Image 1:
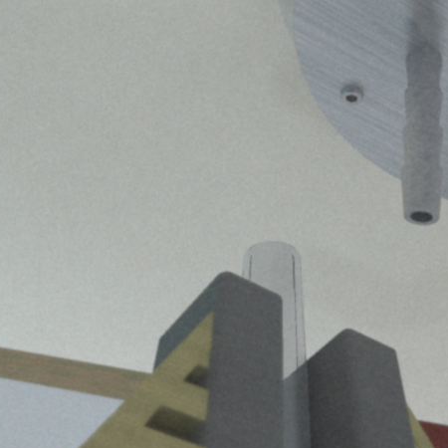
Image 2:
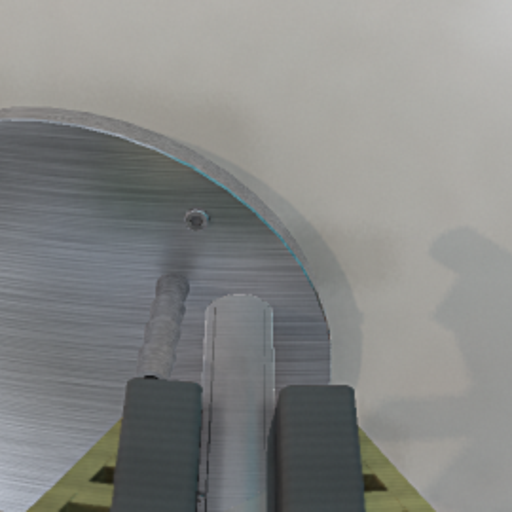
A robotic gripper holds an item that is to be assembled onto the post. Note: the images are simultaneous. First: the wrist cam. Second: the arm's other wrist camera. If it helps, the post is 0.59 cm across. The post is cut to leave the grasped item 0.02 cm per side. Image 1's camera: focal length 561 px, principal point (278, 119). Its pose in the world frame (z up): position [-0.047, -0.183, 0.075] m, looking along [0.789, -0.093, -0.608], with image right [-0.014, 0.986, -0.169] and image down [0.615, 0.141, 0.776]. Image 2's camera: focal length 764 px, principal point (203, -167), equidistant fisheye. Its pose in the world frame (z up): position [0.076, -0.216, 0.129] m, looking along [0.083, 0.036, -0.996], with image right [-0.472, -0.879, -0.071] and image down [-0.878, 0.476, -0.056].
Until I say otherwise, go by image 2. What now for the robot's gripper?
Swing the item's tail end 4° left and 21° towards the camera, pivoting on its leading end. Move the item 1.0 cm left and 1.9 cm away from the camera. Then guide it straight on.
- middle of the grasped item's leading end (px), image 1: (272, 260)
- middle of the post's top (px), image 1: (421, 216)
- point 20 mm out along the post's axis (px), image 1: (418, 376)
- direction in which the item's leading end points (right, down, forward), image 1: [0.00, -0.54, 0.84]
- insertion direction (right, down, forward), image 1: [0.17, -0.78, 0.61]
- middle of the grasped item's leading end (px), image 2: (239, 311)
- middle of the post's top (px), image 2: (150, 382)
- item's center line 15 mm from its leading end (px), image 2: (237, 409)
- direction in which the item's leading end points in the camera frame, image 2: [0.04, -0.32, 0.95]
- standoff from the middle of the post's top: 0.5 cm
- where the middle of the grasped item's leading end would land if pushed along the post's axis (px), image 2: (240, 290)
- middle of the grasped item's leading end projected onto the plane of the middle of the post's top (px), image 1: (278, 226)
